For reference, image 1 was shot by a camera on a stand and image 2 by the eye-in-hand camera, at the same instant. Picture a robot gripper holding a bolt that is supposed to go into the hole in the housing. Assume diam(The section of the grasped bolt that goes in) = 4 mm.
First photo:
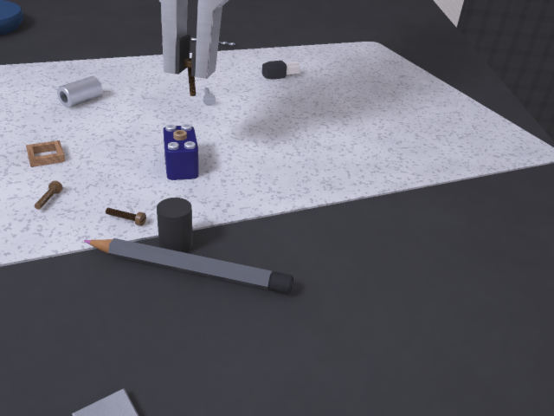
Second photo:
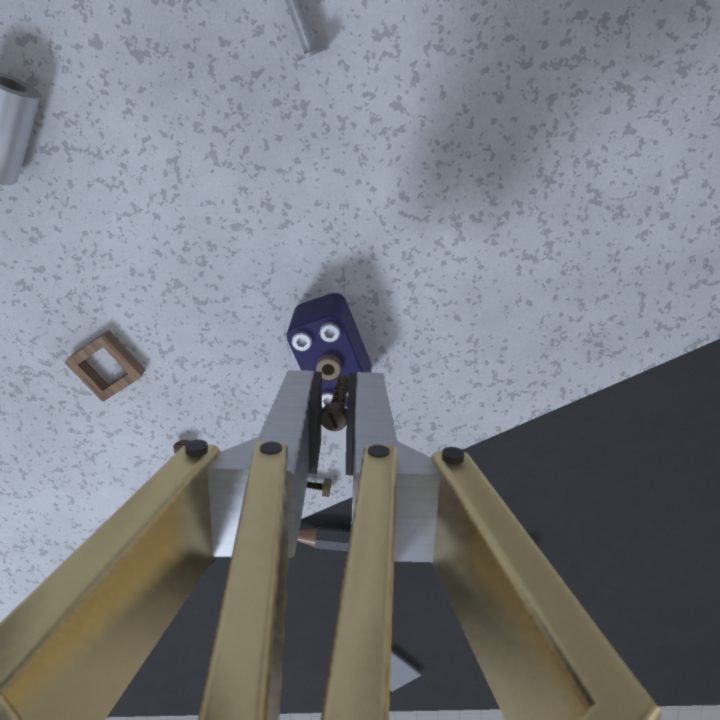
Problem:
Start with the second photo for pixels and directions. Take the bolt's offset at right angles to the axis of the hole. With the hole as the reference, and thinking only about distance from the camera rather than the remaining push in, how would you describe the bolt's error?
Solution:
Closer to the camera than the target

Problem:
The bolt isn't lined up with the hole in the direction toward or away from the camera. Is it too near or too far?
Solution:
Too near

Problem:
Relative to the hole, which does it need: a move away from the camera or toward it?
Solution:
away

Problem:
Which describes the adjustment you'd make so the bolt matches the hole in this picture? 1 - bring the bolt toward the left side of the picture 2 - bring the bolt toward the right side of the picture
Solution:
1

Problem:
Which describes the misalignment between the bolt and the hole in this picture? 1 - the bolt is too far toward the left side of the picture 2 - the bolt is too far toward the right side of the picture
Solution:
2

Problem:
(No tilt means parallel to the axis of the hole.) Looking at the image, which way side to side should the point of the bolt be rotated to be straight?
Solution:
Left
